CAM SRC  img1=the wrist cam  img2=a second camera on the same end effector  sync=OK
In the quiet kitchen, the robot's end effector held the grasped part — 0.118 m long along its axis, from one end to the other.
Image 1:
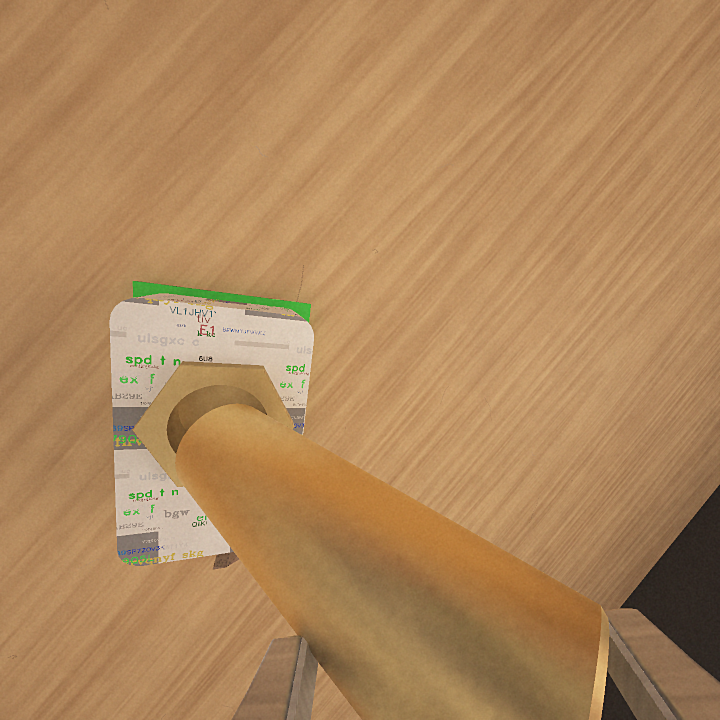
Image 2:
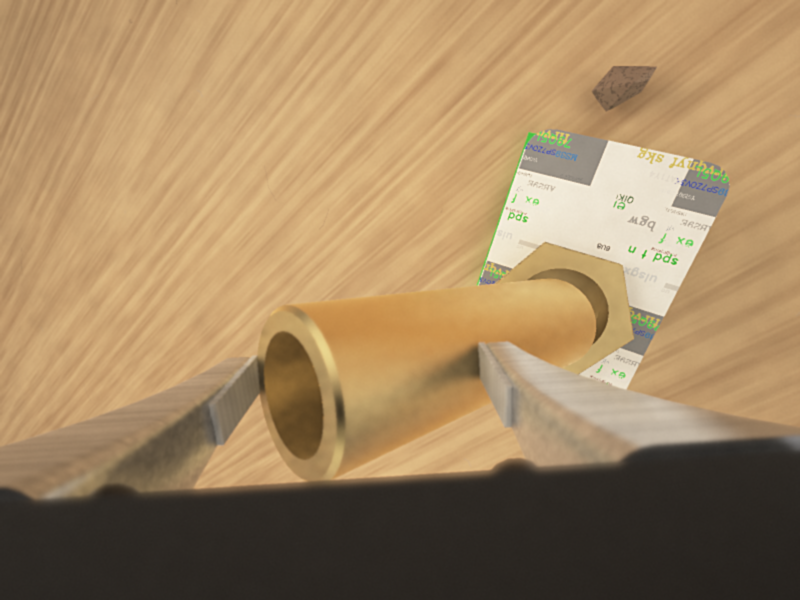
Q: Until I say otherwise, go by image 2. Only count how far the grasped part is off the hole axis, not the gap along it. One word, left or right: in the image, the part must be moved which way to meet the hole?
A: right
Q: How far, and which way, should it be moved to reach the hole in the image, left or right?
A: 5 mm right
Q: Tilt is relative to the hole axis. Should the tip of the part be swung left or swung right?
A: It should be swung left.
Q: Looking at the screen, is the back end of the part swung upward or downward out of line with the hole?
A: upward
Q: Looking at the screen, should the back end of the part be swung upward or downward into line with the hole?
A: downward
